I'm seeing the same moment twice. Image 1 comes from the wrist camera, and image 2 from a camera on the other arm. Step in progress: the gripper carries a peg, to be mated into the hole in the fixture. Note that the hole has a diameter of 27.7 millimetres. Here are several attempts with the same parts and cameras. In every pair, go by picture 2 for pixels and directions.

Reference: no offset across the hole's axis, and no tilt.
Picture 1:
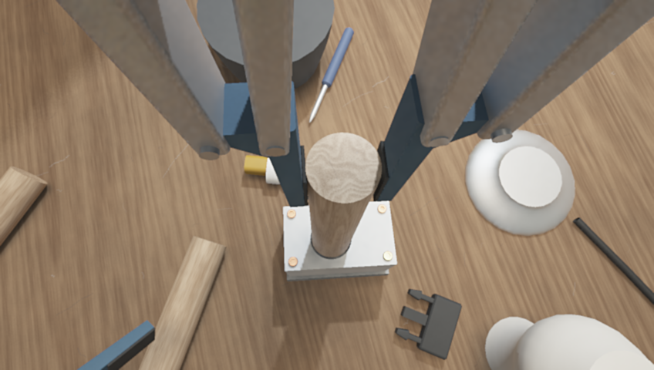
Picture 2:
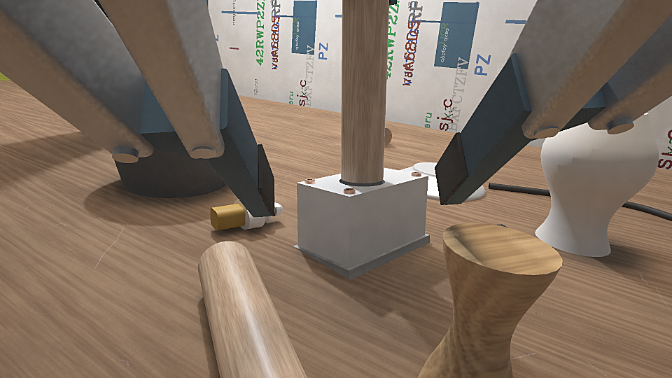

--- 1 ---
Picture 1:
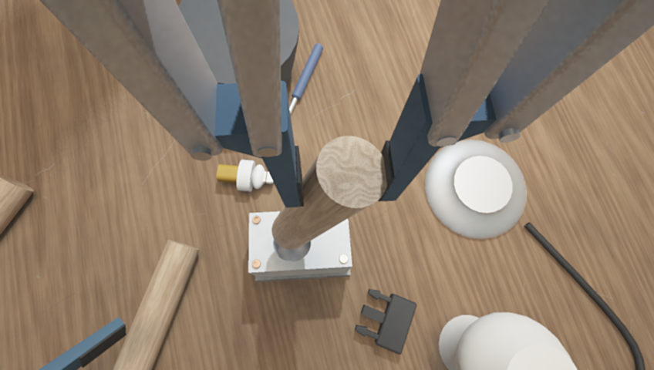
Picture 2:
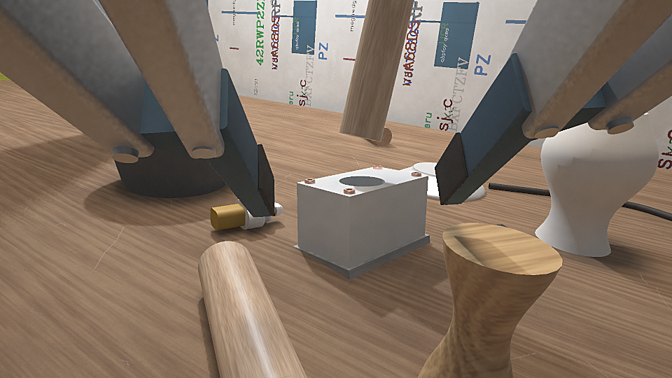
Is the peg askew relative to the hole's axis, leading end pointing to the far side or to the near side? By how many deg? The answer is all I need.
8 degrees to the near side
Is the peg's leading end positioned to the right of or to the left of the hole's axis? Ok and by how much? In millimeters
2 mm left
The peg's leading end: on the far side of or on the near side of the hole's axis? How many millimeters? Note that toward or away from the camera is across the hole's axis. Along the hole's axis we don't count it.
3 mm to the far side
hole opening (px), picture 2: (361, 181)
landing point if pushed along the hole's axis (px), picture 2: (359, 179)

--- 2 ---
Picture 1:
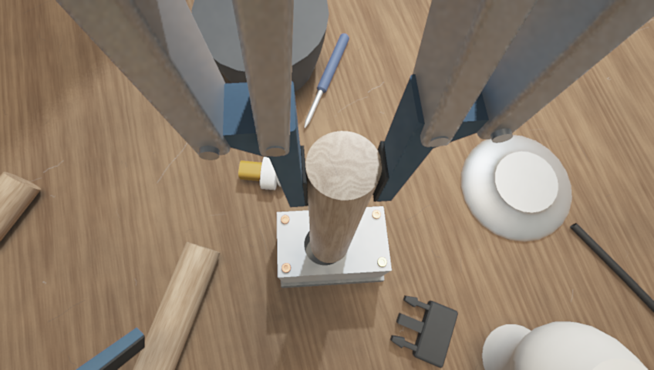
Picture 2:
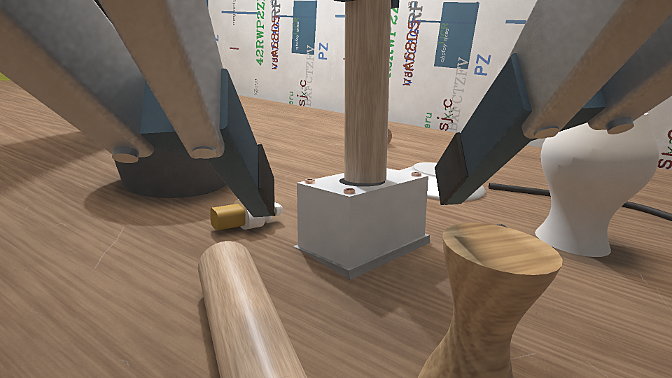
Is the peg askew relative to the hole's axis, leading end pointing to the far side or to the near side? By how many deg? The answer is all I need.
1 degree to the near side
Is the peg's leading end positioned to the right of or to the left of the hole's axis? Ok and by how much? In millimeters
2 mm right
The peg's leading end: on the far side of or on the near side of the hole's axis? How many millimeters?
2 mm to the far side
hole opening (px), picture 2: (361, 181)
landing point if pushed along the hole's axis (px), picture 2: (365, 180)
